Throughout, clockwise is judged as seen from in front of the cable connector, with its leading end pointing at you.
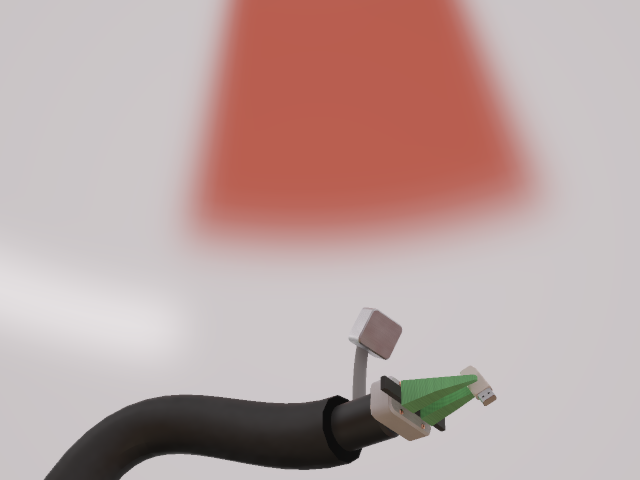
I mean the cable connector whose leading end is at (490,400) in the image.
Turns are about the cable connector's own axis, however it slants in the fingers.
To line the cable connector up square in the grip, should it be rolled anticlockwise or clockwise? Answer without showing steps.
Anticlockwise
